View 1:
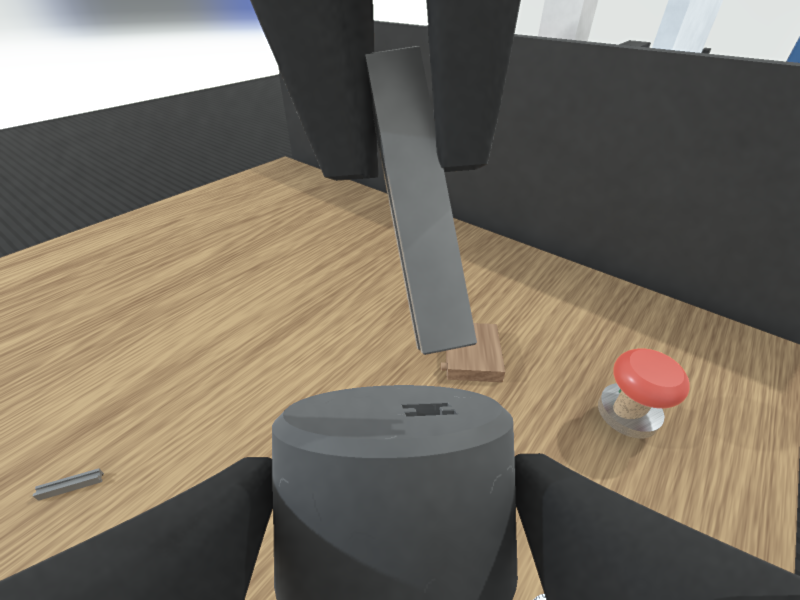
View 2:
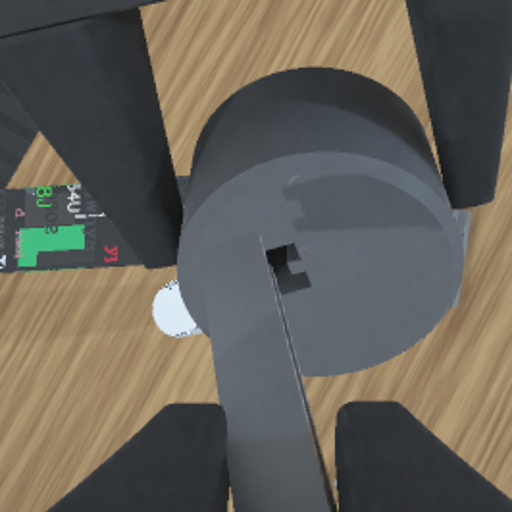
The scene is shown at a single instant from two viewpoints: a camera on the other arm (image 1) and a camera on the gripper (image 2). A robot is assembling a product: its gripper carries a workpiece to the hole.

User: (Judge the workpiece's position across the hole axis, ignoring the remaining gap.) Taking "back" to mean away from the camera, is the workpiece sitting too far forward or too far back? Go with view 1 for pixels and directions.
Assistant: too far forward
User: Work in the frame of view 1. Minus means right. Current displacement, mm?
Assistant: -3.1 mm
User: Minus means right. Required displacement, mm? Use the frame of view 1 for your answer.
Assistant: 3.1 mm
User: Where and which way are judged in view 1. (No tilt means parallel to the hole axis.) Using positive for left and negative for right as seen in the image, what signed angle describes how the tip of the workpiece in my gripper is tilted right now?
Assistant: -9°
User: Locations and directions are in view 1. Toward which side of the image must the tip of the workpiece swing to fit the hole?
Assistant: Left
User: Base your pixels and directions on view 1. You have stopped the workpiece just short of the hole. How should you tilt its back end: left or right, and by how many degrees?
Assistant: Right, 9°
